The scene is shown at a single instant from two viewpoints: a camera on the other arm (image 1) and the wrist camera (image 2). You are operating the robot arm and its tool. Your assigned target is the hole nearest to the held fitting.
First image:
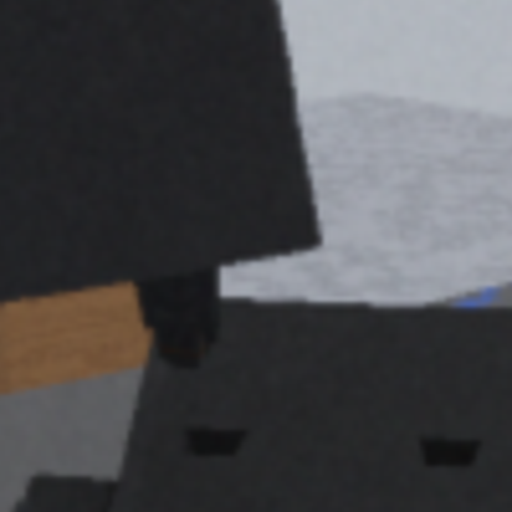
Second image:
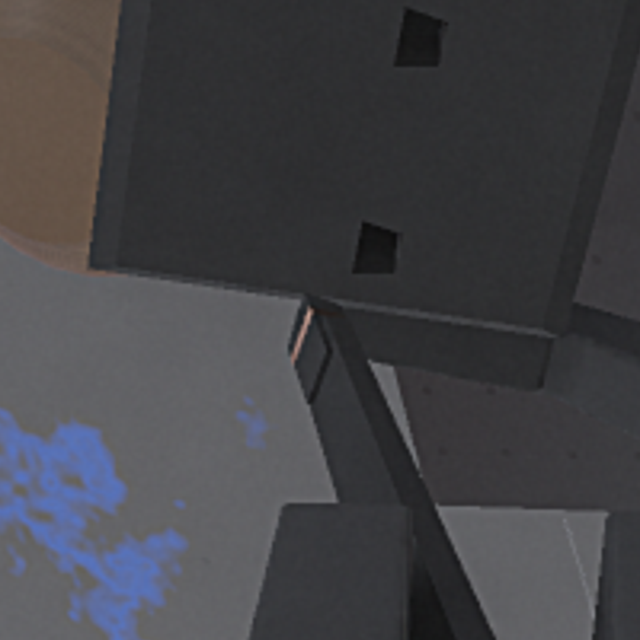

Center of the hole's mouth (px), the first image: [213, 442]
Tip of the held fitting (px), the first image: [186, 361]
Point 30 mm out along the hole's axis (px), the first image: [199, 100]
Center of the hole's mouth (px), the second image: [377, 250]
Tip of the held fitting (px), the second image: [308, 305]
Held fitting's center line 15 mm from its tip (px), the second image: [364, 454]
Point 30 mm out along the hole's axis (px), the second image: [348, 570]
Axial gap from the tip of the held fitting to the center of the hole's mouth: 4.2 mm
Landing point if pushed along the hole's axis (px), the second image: [314, 269]
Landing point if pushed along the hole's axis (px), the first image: [188, 404]
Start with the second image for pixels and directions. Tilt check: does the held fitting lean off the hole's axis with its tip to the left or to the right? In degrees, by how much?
Left, 19 degrees
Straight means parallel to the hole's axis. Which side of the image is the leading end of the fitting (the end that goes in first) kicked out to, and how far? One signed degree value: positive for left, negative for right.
19°
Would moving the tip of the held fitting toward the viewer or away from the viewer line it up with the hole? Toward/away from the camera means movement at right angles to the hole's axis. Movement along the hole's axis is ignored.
Toward
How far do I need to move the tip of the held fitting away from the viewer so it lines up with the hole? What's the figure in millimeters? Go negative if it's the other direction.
-2.2
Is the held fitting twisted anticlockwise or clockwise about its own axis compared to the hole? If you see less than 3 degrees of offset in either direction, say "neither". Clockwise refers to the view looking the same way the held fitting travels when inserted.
Clockwise
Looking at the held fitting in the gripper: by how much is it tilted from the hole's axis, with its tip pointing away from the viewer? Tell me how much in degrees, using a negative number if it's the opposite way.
0
